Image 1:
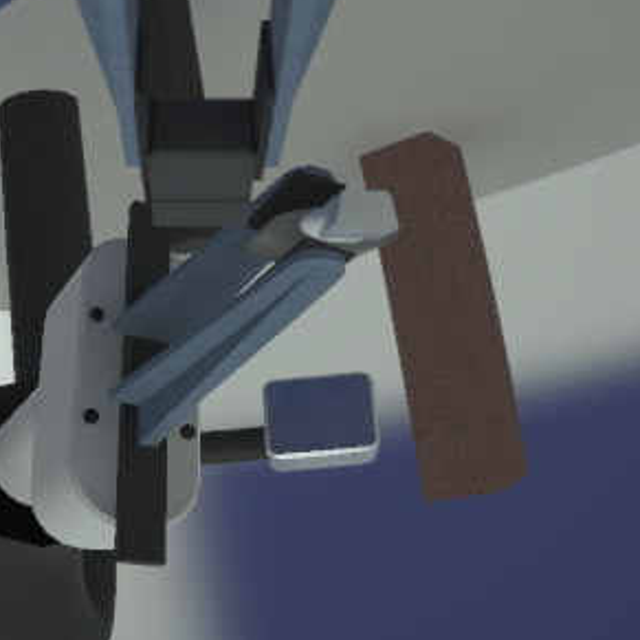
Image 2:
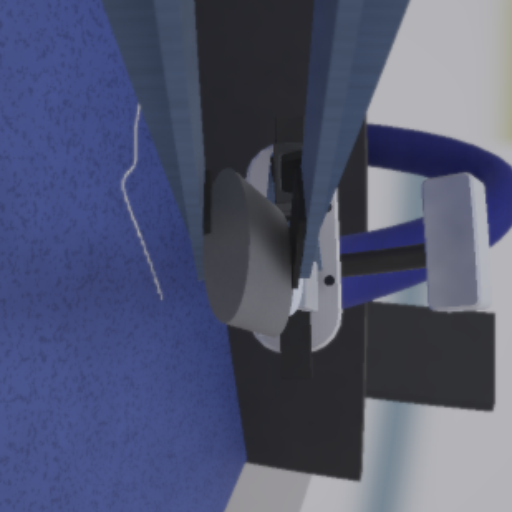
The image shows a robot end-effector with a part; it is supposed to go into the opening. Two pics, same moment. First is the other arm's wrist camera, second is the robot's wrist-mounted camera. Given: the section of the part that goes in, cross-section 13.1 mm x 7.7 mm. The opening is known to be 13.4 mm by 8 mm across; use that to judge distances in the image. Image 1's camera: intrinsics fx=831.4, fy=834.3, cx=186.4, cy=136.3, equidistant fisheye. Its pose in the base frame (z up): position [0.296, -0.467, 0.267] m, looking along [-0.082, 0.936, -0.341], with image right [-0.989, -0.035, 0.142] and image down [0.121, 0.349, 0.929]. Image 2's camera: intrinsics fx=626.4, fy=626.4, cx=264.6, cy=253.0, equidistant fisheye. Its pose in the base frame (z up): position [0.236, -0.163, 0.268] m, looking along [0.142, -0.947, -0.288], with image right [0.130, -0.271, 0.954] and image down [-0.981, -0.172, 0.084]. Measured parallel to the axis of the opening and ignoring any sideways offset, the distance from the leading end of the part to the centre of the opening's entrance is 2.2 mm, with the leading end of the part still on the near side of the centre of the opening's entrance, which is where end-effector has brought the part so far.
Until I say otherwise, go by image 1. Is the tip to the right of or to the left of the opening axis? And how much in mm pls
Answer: Right, 30.9 mm
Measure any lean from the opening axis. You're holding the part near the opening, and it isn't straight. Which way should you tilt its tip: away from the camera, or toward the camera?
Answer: away
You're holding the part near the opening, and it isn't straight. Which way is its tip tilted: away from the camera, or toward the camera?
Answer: toward
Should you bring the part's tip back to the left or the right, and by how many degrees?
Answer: The left, 9°
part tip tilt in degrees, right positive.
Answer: 9
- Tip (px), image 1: (366, 209)
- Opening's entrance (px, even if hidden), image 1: (200, 198)
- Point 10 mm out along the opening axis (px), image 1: (199, 224)
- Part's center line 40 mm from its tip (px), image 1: (315, 241)
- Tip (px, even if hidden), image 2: (303, 288)
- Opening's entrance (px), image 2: (295, 172)
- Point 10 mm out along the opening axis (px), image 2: (295, 161)
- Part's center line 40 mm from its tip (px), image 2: (244, 253)
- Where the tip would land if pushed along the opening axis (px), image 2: (303, 289)
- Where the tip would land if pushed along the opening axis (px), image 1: (369, 204)
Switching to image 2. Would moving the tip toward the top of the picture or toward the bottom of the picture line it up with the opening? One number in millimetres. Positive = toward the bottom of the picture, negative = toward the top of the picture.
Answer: -31.5
